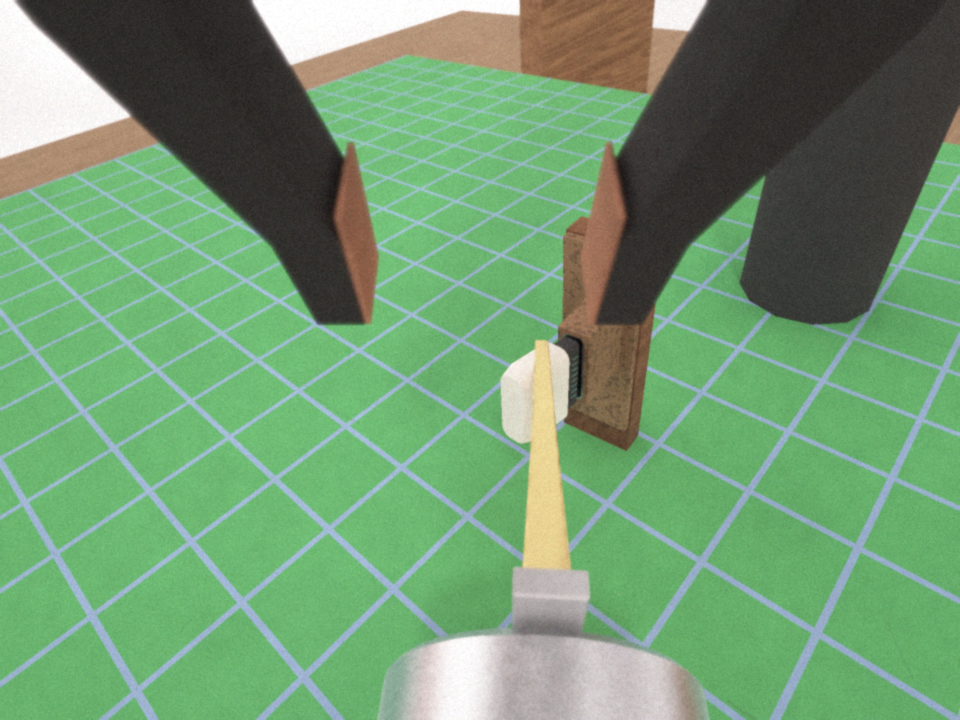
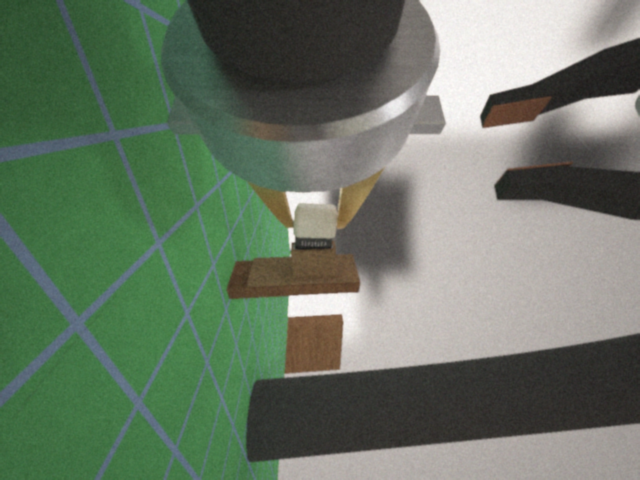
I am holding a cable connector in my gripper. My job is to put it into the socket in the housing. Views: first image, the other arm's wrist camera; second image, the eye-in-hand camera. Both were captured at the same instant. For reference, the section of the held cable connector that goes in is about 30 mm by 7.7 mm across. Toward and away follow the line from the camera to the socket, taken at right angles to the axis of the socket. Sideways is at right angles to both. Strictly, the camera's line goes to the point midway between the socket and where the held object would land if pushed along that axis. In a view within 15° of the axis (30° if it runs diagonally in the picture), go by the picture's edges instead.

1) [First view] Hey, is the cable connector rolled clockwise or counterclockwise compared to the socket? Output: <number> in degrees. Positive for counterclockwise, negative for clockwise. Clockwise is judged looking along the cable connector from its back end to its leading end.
3
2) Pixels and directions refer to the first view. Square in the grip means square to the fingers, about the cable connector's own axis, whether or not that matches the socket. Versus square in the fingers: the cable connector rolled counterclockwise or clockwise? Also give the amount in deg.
8° counterclockwise
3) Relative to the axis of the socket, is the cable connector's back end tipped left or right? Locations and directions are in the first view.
Left
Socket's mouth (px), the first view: (572, 367)
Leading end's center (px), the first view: (570, 370)
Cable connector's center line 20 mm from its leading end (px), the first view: (535, 394)
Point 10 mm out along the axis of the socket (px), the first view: (559, 382)
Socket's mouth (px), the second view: (313, 246)
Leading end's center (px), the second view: (313, 244)
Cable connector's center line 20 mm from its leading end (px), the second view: (315, 221)
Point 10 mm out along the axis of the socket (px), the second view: (313, 235)
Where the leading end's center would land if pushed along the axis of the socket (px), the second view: (313, 246)
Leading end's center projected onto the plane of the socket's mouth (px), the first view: (573, 367)
